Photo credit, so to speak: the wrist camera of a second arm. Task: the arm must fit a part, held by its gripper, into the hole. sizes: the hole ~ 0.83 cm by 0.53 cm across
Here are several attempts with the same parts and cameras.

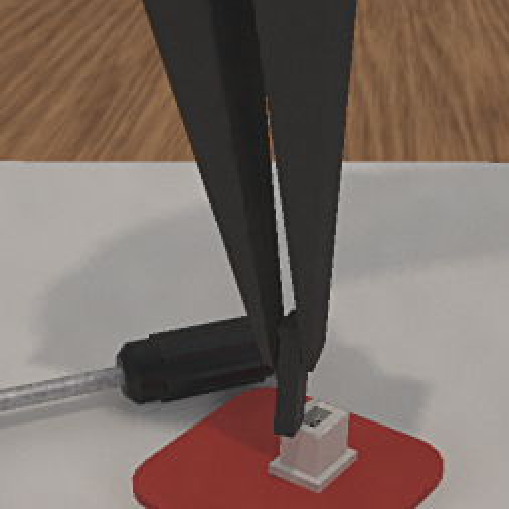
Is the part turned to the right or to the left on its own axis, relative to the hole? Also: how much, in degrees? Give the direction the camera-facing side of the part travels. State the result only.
Right, 16°

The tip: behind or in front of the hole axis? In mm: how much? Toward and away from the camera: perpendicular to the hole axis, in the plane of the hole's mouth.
In front, 11.5 mm

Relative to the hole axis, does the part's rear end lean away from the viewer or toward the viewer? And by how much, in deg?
Away, 1°

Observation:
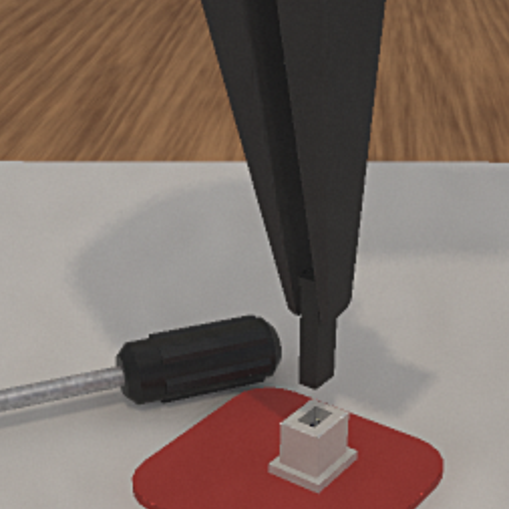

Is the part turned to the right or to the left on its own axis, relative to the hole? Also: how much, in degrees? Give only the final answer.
0°

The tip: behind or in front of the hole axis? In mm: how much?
0.0 mm

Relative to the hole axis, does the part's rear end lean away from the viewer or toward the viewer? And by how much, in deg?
0°

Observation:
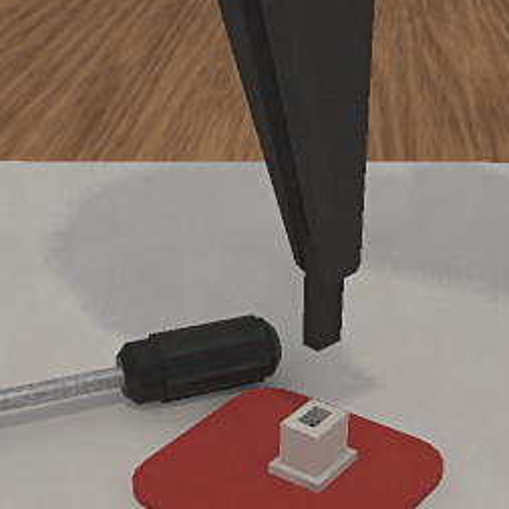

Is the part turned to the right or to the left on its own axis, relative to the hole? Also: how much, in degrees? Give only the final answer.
Left, 10°

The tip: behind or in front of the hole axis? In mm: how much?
Behind, 1.3 mm

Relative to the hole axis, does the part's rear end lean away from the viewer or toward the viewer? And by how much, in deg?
0°

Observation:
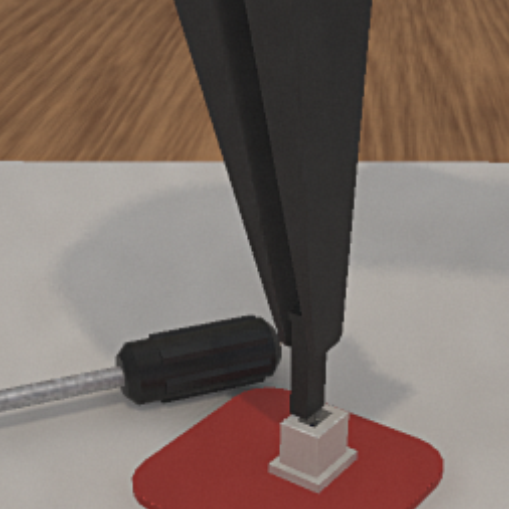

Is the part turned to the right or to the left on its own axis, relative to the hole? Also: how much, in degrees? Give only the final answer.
0°

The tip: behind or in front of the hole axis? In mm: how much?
Behind, 1.7 mm

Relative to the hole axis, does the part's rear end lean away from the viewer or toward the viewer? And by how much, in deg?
0°

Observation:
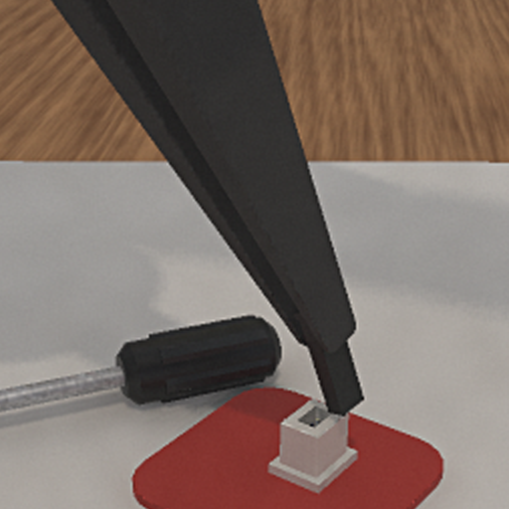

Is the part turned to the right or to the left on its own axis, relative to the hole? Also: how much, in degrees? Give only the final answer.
Left, 10°

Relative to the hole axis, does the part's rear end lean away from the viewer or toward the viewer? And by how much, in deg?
Away, 3°

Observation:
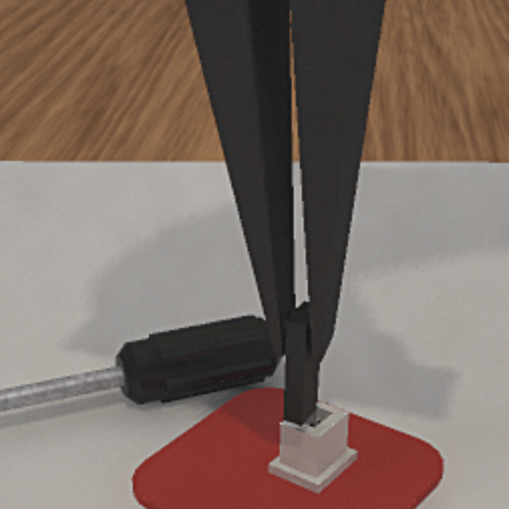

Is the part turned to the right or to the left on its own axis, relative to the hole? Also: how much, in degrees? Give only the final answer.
Right, 7°

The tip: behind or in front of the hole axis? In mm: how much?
In front, 5.8 mm

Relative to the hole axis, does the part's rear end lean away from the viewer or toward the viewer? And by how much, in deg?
Toward, 4°

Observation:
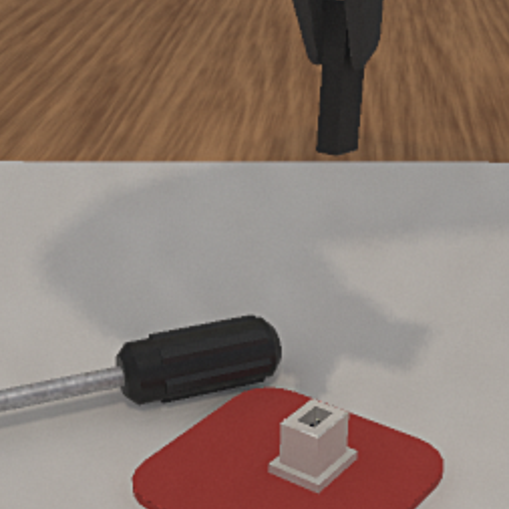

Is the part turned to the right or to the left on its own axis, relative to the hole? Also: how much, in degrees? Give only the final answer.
0°

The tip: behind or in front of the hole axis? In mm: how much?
In front, 5.0 mm

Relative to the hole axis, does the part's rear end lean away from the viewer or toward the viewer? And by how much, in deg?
Away, 7°

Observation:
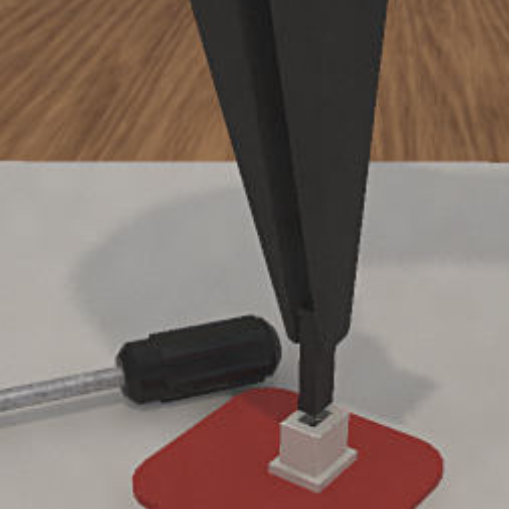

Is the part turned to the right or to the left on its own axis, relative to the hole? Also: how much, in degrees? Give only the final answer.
0°

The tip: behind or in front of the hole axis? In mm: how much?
0.0 mm

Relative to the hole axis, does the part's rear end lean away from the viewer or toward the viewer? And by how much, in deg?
0°
